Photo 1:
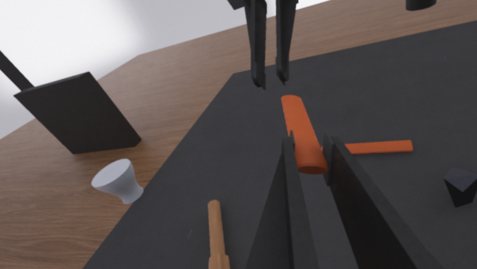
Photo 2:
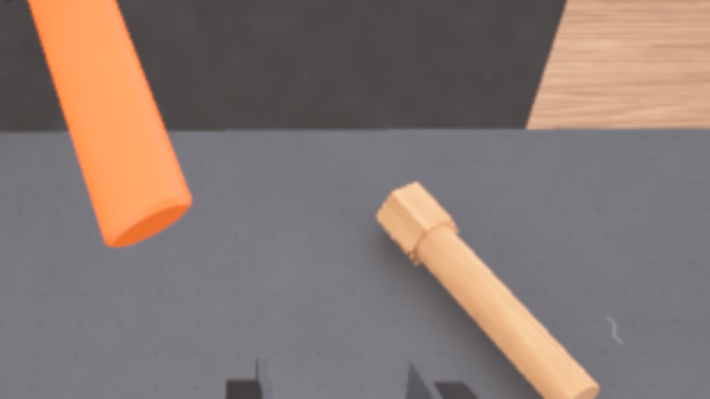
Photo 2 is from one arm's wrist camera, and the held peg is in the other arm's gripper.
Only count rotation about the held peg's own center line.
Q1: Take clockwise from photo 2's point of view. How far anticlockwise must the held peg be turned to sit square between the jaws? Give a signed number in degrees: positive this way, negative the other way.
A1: -6
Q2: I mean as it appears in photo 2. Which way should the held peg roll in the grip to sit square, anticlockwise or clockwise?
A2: Clockwise
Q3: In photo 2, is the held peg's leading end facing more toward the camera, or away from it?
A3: Toward
